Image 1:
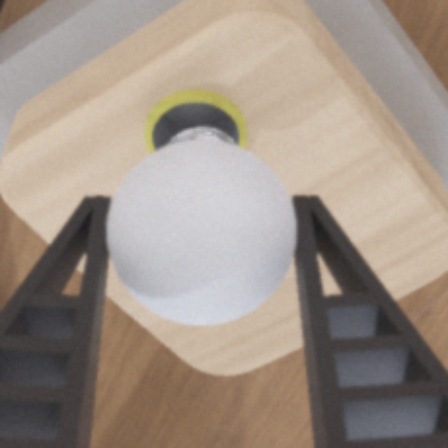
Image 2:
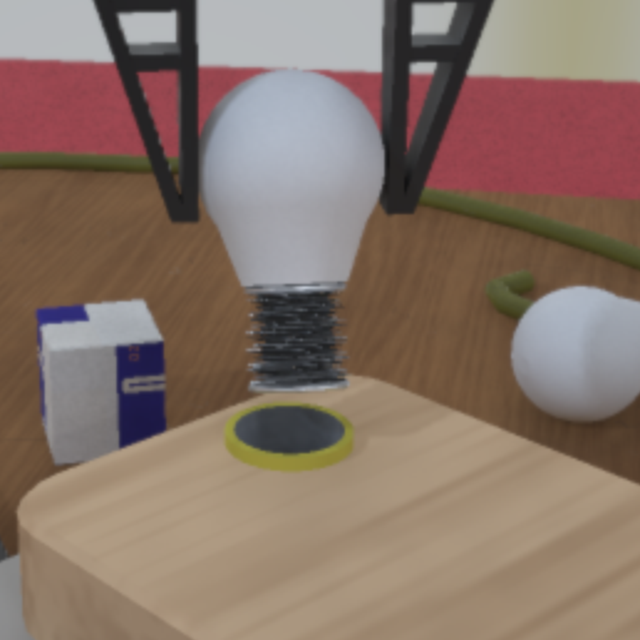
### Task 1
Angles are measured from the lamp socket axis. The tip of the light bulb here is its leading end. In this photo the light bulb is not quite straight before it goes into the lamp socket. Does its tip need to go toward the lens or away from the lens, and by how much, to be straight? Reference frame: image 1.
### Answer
Toward the lens, 20°

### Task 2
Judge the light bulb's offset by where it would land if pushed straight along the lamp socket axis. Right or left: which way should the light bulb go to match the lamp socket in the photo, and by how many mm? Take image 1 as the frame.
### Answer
Left, 1.1 mm

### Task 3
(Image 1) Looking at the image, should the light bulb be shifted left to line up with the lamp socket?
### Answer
Yes

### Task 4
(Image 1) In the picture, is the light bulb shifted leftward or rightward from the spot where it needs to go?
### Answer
It's shifted rightward.

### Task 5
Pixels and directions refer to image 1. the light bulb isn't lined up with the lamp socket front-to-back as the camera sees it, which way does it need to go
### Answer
forward, toward the camera

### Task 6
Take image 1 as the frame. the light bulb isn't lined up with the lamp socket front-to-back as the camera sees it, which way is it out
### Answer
back, away from the camera

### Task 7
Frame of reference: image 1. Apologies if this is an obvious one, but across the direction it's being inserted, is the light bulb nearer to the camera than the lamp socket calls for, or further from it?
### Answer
further
